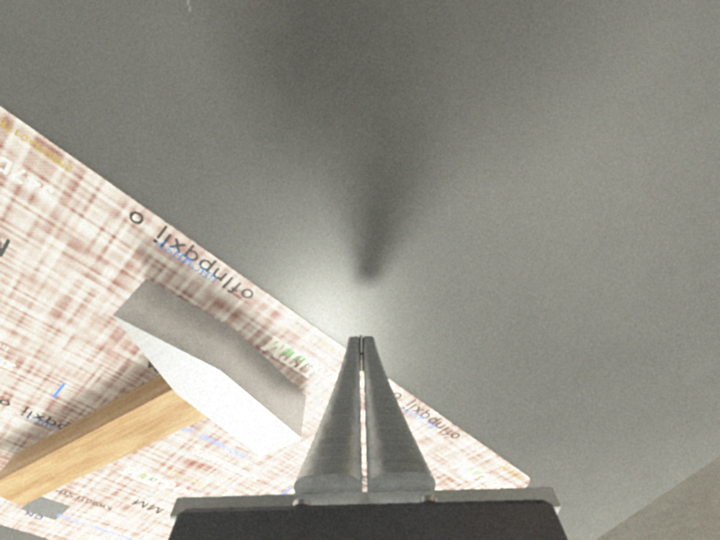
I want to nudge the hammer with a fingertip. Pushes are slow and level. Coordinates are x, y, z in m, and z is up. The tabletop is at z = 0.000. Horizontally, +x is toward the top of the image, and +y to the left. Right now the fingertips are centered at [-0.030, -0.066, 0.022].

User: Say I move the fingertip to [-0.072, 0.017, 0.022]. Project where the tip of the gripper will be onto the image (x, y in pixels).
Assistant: [200, 403]

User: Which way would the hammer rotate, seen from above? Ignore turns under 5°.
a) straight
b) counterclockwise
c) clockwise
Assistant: a

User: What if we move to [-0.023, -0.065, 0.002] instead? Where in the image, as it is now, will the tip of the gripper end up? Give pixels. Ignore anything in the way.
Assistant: [357, 303]
